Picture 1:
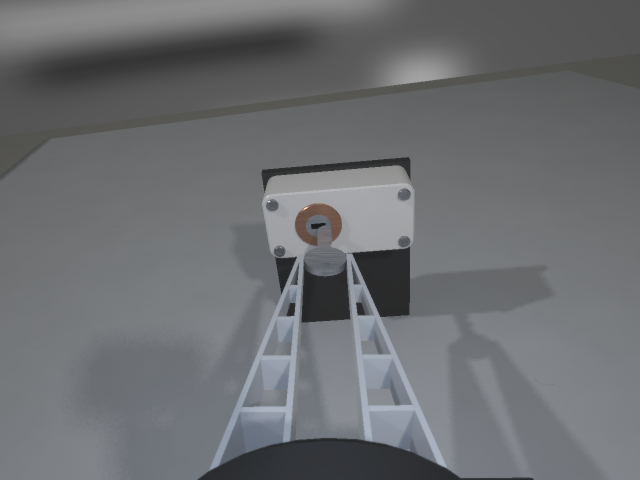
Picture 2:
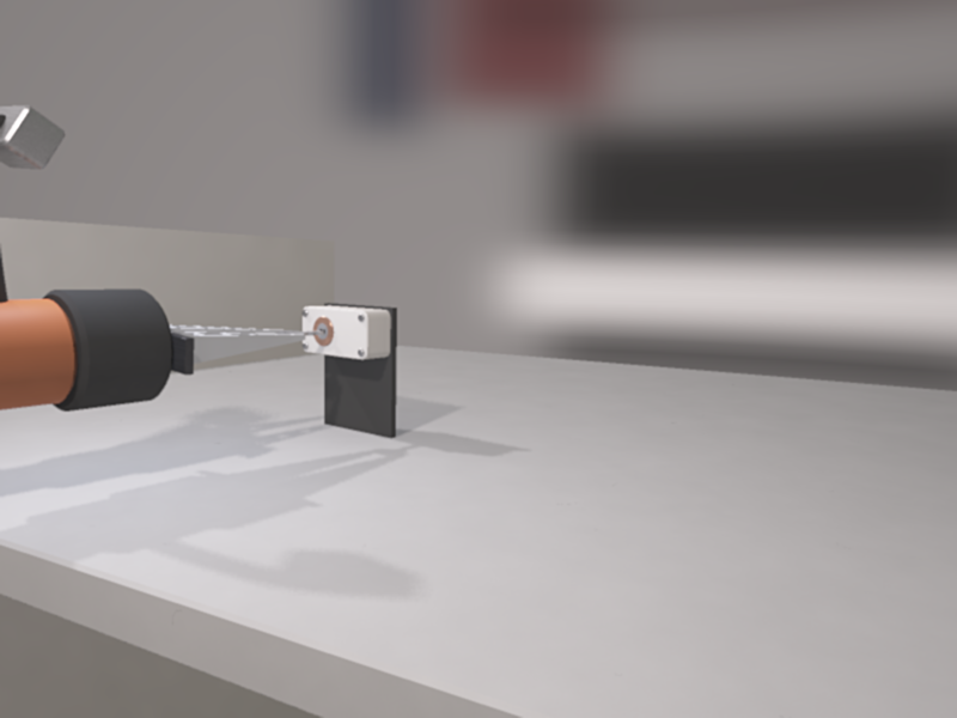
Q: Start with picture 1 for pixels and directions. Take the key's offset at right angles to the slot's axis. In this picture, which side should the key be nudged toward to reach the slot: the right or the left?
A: It should be nudged toward the left.

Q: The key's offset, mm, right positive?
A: 3.3 mm

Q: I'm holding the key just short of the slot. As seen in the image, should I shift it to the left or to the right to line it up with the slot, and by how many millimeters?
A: To the left, 3.3 mm
